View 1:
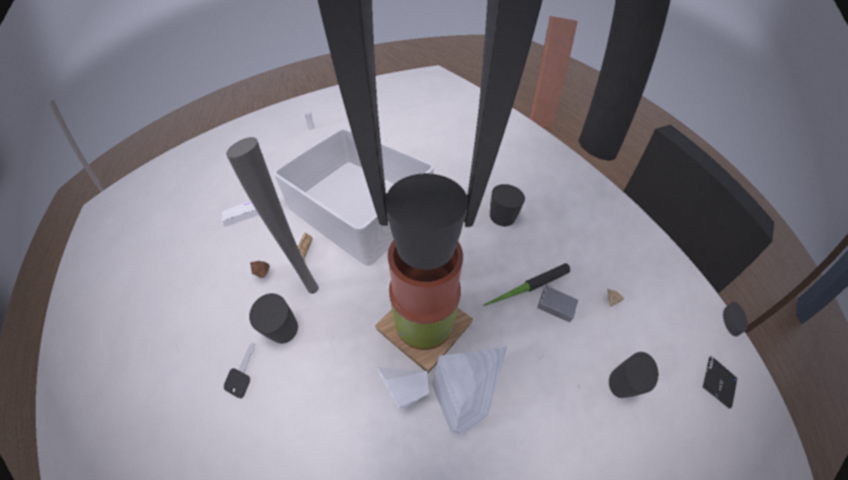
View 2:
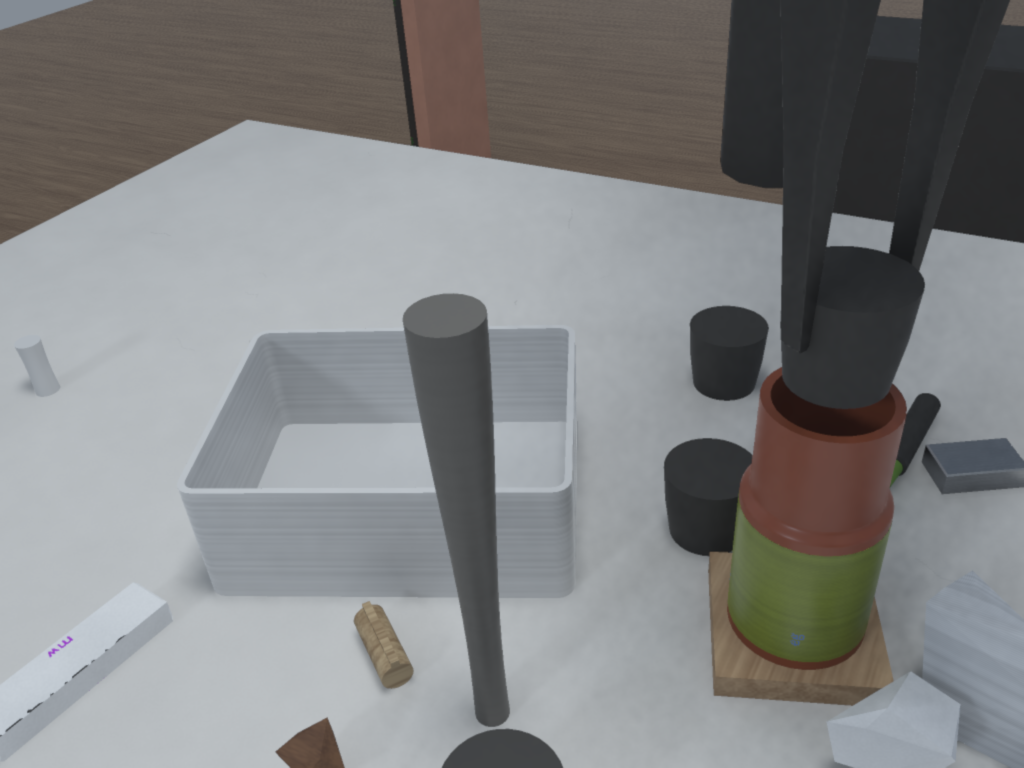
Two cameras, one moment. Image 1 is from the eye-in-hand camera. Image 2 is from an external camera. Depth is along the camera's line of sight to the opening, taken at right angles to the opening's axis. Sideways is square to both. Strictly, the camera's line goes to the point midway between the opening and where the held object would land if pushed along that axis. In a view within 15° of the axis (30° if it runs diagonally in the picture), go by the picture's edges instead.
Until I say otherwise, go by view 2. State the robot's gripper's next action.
It's lined up and straight, so slide it straight in.
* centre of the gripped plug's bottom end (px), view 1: [425, 245]
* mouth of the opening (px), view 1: [425, 254]
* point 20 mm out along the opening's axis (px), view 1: [425, 228]
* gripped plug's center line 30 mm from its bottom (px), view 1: [426, 201]
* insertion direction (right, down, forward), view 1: [-0.01, 0.63, 0.78]
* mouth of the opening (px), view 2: [832, 399]
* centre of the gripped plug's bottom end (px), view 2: [835, 377]
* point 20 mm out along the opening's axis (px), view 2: [842, 338]
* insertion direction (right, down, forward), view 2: [0.06, 0.81, 0.59]
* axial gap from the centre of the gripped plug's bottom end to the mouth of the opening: 7.2 mm
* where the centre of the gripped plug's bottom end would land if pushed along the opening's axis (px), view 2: [832, 398]
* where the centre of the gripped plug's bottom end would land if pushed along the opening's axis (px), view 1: [425, 253]
